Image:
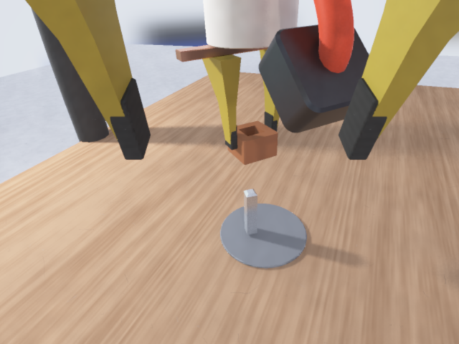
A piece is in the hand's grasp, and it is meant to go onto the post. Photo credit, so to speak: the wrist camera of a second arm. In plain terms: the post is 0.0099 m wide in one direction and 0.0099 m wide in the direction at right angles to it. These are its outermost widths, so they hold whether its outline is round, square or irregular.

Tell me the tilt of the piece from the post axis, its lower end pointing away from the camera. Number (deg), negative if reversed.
-2
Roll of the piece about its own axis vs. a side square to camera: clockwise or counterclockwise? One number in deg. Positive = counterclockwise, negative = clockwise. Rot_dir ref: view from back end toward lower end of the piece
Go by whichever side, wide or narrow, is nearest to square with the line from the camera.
30
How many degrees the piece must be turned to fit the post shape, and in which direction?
13° clockwise
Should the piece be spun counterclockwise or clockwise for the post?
Clockwise
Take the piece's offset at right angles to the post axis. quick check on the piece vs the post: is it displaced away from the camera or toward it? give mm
away from the camera, 6.0 mm
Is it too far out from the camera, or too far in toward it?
Too far out from the camera, 6.0 mm.
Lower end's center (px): [251, 152]
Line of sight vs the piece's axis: 62°
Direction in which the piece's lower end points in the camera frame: [0.05, 0.85, 0.53]
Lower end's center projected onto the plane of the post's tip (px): [251, 187]
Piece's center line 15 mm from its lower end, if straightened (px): [251, 136]
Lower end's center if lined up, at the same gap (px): [250, 156]
